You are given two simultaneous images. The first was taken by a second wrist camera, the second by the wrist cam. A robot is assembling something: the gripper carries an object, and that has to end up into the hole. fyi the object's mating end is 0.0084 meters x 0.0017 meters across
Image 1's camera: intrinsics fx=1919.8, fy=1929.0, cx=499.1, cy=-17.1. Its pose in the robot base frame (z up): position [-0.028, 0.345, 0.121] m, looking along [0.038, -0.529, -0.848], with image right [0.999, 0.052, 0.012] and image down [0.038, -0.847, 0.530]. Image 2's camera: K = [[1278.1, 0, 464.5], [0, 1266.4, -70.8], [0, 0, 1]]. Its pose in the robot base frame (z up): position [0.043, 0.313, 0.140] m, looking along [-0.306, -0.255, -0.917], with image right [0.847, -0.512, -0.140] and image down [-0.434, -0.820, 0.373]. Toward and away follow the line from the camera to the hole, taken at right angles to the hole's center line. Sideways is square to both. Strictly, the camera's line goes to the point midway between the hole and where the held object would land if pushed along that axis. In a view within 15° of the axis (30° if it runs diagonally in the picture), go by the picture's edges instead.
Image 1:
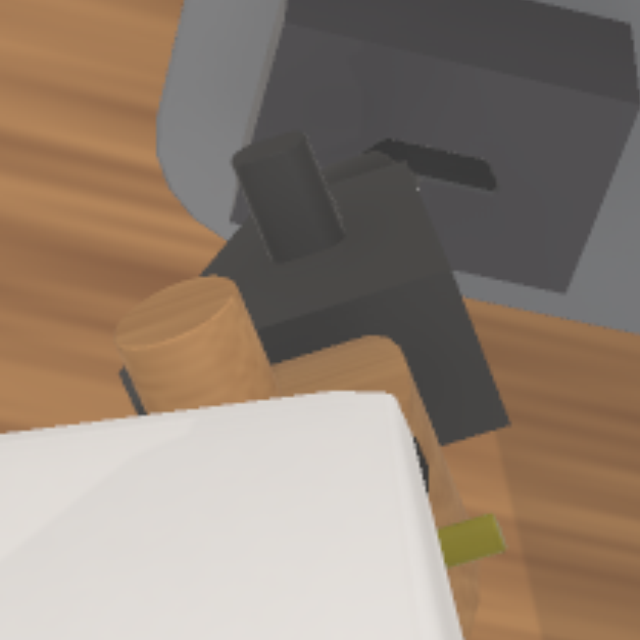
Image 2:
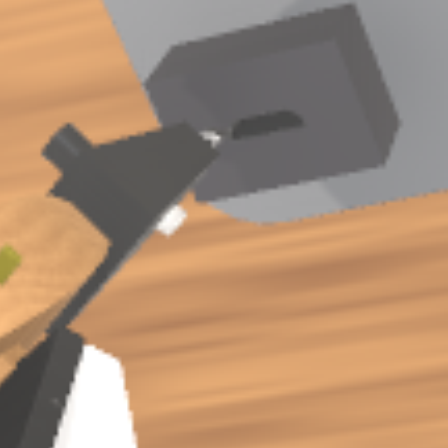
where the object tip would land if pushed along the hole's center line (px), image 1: [355, 144]
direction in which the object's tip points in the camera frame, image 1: [-0.01, -0.31, 0.95]
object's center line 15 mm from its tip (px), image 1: [335, 275]
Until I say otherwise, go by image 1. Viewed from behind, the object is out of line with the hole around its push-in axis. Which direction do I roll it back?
Clockwise
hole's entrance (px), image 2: [263, 125]
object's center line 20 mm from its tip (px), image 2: [115, 213]
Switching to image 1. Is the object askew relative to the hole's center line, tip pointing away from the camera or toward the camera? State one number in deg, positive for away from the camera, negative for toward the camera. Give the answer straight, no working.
14
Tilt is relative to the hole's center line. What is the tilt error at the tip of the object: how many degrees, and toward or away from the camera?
14° away from the camera
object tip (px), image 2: [215, 141]
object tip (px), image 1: [353, 163]
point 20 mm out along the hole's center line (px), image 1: [424, 391]
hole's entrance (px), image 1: [431, 164]
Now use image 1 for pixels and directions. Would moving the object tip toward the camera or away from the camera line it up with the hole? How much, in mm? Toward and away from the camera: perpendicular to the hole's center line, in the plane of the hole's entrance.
away, 1 mm
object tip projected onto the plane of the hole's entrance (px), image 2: [221, 131]
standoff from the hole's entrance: 2 mm
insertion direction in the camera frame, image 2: [0.14, -0.37, 0.92]
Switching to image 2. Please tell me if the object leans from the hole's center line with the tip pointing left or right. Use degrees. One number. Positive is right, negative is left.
13
